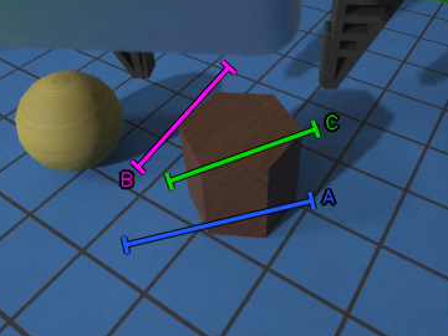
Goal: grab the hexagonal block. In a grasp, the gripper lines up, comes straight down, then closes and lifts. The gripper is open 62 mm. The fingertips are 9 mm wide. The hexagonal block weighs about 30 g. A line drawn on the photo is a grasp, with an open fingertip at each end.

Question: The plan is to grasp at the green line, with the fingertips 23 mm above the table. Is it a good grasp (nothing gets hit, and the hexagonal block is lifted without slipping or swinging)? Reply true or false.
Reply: true
